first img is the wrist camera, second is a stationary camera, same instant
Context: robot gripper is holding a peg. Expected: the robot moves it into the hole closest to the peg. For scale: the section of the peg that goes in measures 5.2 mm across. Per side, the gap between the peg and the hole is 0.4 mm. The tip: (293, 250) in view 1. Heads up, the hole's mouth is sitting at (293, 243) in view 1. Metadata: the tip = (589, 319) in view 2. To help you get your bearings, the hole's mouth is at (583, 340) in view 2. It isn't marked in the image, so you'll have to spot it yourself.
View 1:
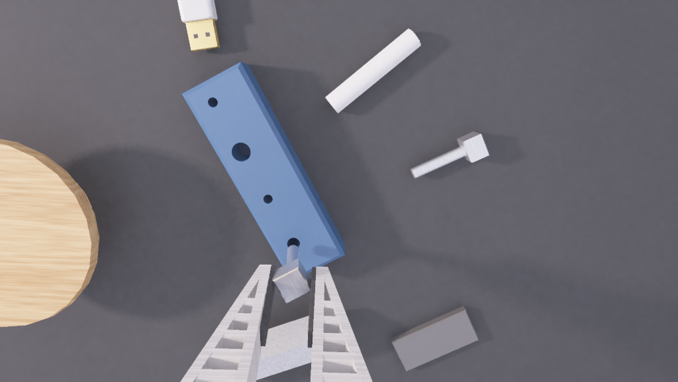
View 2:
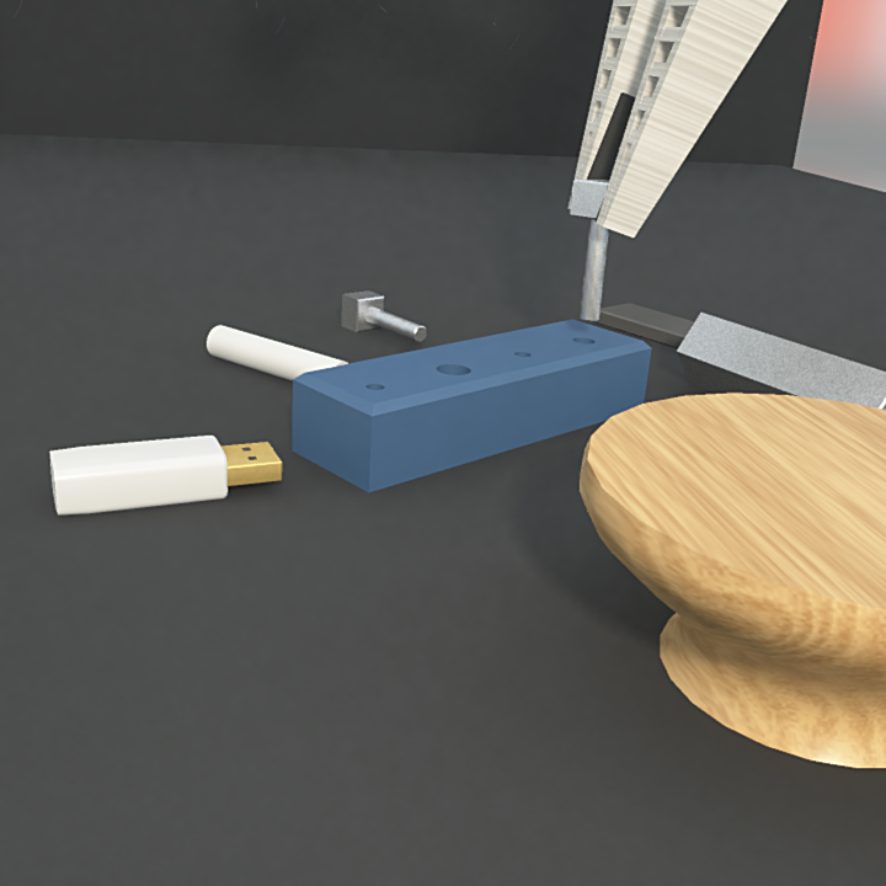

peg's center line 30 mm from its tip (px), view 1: (292, 279)
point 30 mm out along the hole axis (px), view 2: (597, 229)
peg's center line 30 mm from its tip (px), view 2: (601, 205)
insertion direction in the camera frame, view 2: [-0.06, 0.93, 0.37]
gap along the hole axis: 5.8 mm
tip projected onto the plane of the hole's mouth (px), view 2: (586, 340)
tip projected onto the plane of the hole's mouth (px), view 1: (294, 245)
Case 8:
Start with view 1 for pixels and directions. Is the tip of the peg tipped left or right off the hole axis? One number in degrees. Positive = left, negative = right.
4
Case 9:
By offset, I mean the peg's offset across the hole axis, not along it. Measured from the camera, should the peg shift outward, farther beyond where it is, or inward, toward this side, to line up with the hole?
Inward
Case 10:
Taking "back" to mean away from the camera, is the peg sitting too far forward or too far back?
too far back
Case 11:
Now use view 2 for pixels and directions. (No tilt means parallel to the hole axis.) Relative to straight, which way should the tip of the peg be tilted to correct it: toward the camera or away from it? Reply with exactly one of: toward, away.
away
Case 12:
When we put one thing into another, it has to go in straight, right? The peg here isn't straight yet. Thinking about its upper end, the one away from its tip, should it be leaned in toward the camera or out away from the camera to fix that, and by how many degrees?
In toward the camera, 4 degrees.
